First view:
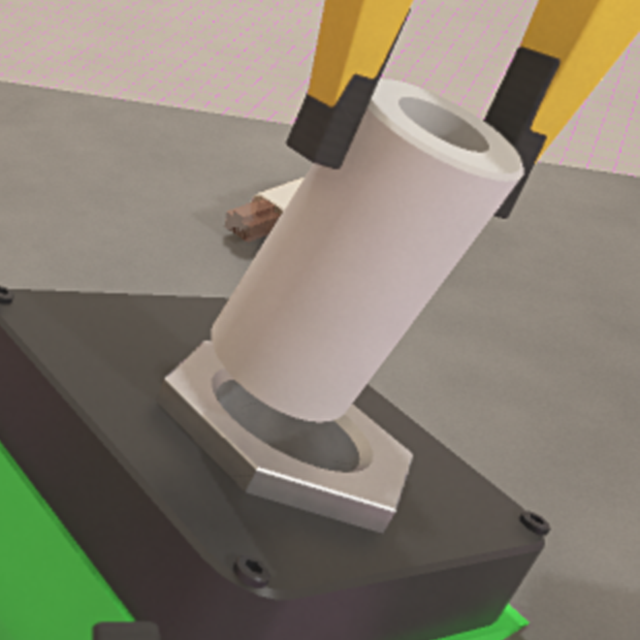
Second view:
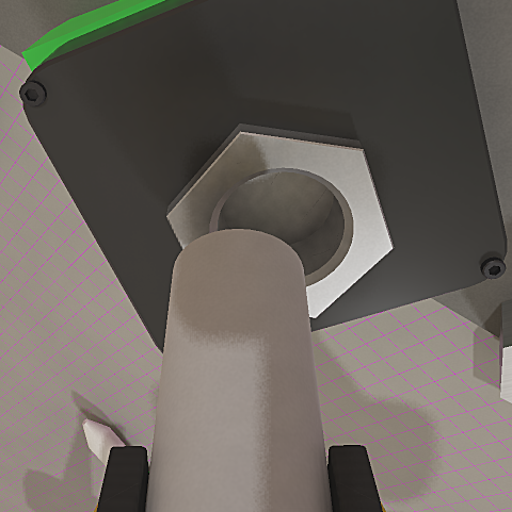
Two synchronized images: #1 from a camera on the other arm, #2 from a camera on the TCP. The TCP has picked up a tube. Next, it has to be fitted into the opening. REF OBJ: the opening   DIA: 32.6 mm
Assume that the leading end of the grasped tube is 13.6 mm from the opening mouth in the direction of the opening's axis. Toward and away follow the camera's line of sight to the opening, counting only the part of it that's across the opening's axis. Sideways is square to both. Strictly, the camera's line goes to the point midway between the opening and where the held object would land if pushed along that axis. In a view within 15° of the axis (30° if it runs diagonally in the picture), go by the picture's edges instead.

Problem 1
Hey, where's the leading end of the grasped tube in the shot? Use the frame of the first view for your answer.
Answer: [280, 363]
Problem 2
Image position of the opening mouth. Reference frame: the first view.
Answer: [291, 416]
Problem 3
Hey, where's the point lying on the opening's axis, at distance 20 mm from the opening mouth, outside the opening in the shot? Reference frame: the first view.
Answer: [330, 338]
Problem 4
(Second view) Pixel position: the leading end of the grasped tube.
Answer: [238, 277]
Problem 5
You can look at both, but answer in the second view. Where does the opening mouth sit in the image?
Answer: [281, 233]
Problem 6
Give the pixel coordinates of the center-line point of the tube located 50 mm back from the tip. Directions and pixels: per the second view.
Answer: [238, 492]
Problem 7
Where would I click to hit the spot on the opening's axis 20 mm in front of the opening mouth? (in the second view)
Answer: [288, 279]
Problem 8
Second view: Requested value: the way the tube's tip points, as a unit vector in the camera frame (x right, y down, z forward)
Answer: [0.03, -0.62, 0.78]
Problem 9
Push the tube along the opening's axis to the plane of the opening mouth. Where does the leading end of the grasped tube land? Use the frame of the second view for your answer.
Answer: [237, 246]
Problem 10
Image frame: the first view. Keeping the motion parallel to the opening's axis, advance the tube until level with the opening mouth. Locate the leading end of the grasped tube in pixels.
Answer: [253, 417]
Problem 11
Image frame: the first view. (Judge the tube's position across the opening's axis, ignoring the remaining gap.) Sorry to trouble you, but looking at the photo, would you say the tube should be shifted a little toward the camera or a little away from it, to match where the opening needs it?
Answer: away
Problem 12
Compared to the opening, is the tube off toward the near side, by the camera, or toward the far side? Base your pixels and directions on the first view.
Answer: Toward the near side, 10 mm.
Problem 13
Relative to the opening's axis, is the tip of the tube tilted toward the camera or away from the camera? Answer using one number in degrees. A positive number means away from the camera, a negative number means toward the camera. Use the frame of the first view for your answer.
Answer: +10
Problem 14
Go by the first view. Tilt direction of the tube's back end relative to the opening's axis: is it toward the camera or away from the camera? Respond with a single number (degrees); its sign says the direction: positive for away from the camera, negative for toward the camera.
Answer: -10
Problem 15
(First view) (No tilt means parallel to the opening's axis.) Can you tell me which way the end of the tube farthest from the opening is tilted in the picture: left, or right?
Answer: Right
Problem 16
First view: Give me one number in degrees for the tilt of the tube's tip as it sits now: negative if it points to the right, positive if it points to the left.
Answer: +6°
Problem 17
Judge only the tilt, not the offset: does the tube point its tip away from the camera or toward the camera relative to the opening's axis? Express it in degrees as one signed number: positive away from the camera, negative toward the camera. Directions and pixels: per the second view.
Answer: -12
